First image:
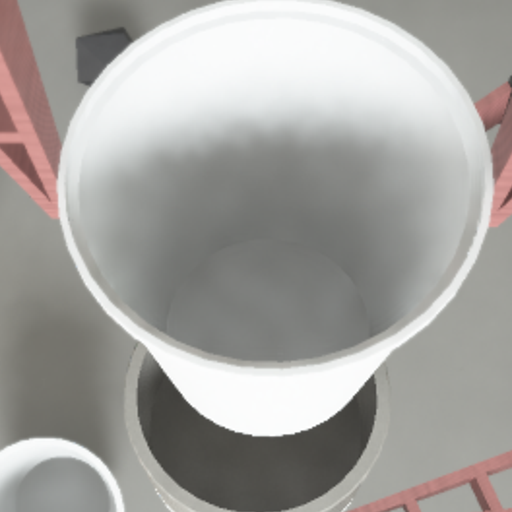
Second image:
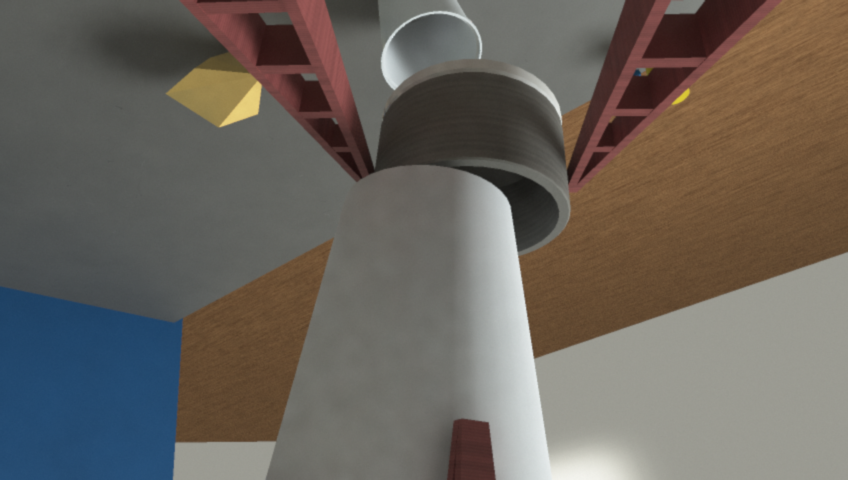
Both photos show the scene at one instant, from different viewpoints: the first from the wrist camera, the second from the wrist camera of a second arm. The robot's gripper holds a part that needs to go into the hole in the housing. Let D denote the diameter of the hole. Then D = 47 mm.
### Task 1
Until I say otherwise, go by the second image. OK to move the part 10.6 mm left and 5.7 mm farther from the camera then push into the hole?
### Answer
No. That move goes the wrong way. Move the part 10.6 mm right and 5.7 mm farther from the camera. Then push it straight in.
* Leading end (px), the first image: [266, 332]
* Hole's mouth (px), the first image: [255, 392]
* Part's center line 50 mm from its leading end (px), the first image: [268, 217]
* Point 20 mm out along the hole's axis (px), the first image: [255, 360]
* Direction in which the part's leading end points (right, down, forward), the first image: [0.10, 0.35, 0.93]
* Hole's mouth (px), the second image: [467, 220]
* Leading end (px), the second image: [427, 215]
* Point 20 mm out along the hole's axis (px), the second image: [466, 289]
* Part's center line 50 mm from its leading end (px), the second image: [414, 425]
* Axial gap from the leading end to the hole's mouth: 2.4 mm
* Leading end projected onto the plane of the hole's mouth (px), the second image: [427, 207]
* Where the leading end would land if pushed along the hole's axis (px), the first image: [266, 336]
